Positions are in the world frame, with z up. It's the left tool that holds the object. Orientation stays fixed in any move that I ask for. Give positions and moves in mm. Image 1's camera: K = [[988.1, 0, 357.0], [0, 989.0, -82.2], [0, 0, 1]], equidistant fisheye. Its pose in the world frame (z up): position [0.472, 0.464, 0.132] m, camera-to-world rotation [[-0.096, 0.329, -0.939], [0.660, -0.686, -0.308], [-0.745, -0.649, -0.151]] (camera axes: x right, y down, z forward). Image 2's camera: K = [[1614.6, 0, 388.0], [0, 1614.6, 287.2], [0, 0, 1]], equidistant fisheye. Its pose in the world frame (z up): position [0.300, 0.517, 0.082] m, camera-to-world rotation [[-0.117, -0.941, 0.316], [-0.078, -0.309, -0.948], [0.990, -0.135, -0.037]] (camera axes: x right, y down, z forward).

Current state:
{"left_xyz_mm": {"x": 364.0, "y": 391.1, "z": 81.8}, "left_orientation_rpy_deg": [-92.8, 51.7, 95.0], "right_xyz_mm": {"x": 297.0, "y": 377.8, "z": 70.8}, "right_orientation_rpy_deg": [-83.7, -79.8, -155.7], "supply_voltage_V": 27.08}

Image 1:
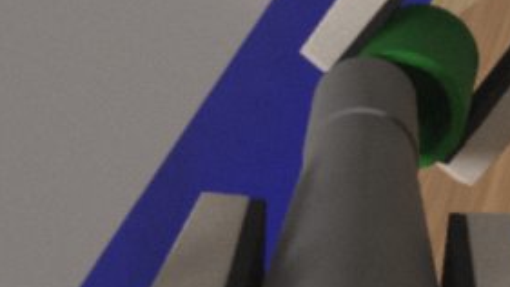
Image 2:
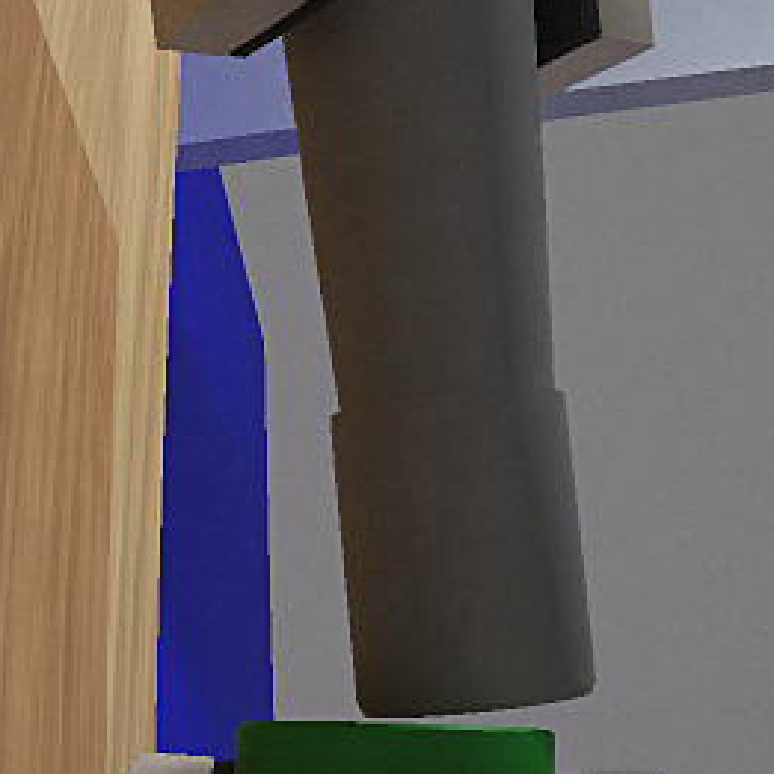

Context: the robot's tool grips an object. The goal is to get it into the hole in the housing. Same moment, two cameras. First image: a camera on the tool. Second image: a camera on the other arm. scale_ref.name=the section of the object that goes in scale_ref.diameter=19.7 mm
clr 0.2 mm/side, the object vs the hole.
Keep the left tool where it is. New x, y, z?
{"x": 364.0, "y": 391.1, "z": 81.8}
